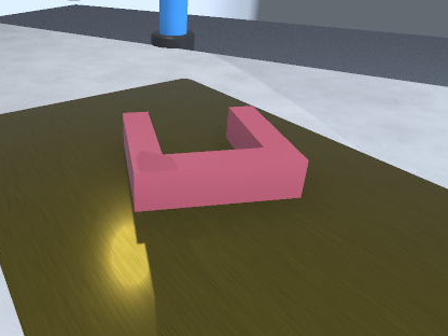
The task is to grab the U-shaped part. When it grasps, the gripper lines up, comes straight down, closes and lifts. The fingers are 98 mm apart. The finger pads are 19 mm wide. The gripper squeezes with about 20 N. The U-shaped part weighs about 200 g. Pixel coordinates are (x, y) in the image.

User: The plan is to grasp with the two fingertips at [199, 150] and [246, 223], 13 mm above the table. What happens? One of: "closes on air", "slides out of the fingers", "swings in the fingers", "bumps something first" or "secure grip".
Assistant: secure grip
